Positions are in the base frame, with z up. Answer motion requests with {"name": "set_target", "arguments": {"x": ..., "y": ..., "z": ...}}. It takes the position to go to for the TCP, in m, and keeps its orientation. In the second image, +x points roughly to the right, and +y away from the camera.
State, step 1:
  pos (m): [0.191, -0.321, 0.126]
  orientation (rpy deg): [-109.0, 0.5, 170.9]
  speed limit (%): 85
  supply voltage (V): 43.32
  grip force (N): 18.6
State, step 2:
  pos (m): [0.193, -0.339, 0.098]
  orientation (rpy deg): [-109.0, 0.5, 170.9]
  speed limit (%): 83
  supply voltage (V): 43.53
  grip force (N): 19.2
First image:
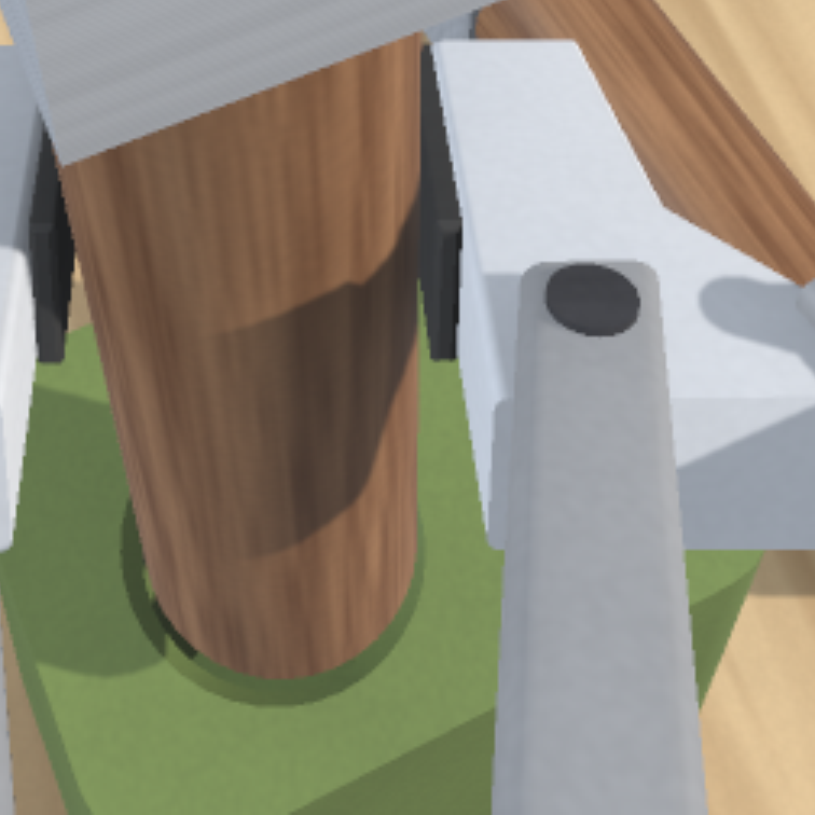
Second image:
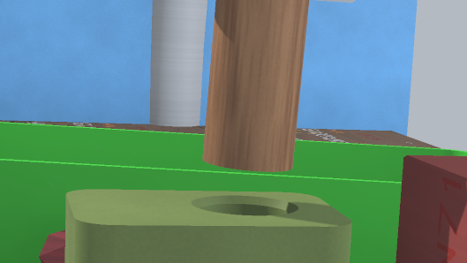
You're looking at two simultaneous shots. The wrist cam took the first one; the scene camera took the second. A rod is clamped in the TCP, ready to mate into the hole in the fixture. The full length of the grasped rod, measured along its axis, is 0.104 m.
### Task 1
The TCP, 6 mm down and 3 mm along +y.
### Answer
{"name": "set_target", "arguments": {"x": 0.193, "y": -0.336, "z": 0.092}}
